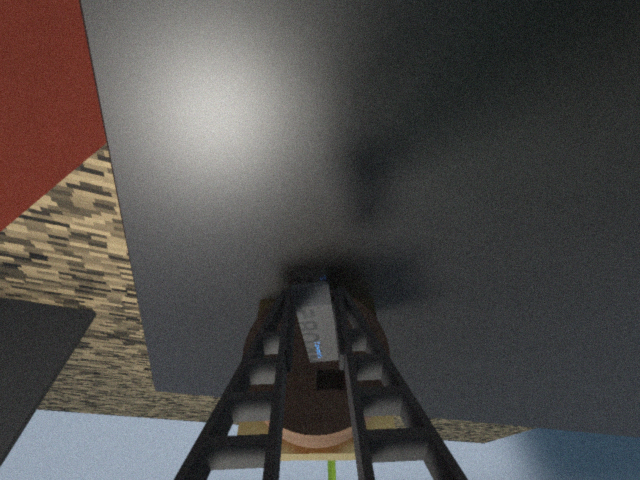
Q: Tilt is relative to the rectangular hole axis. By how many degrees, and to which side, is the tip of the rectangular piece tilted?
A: 7° to the right

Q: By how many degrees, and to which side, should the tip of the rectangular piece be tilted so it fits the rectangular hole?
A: 7° to the left

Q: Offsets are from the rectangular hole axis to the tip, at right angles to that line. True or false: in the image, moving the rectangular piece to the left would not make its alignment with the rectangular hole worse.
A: False

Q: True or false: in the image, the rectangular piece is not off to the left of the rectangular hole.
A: False

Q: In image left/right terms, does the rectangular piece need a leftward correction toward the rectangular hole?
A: No

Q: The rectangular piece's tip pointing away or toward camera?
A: toward

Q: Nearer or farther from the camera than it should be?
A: farther

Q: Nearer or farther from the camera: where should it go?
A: nearer

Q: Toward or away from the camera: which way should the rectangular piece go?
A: Toward the camera
